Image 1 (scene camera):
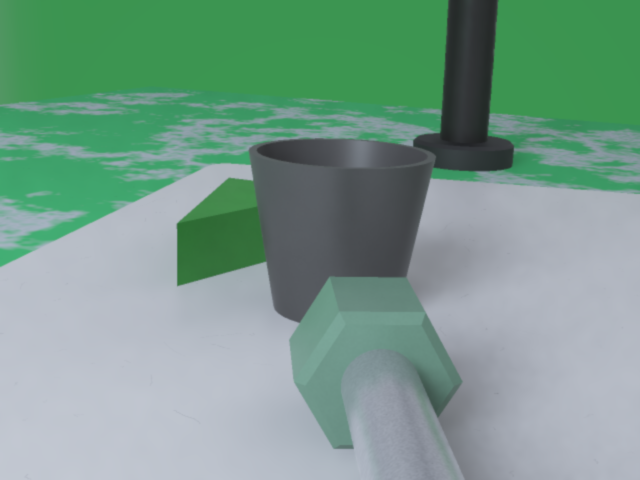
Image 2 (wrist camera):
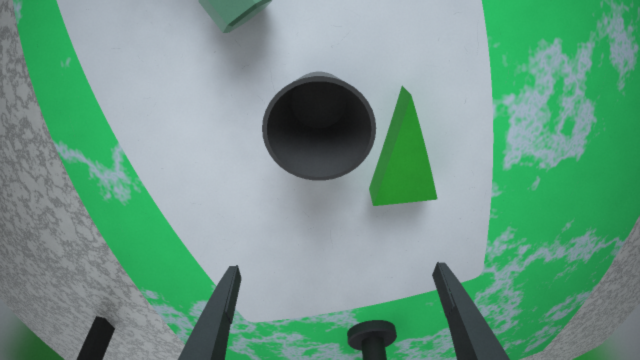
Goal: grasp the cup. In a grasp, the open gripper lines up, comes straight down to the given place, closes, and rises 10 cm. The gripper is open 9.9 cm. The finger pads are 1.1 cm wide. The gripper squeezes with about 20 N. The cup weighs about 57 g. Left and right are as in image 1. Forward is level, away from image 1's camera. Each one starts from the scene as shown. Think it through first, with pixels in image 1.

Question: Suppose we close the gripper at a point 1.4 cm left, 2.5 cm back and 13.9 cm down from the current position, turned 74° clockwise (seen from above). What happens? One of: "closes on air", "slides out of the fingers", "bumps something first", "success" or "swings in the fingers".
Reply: Open fingertips: [294, 259] and [342, 208]
Their height above the table: 3.4 cm
Way in: clear.
The fingers overlap it by 3.7 cm from their tips.
Width at the pads: 7.8 cm
Once gripped, the pads press on it head-on.
Weight: about 57 g
Center of mass: [338, 237], 0.9 cm horizontally from the middle of where it's gripped
The pads can hold that.
Answer: success

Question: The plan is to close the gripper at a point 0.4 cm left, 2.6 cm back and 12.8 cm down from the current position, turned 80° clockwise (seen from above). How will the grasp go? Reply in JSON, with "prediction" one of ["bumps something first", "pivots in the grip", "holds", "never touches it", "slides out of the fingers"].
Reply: Open fingertips: [307, 232] and [373, 188]
Their height above the table: 4.5 cm
Way in: clear.
The fingers overlap it by 2.6 cm from their tips.
Width at the pads: 8.1 cm
Once gripped, the pads press on it head-on.
Weight: about 57 g
Center of mass: [338, 237], 0.2 cm horizontally from the middle of where it's gripped
The pads can hold that.
Answer: {"prediction": "holds"}
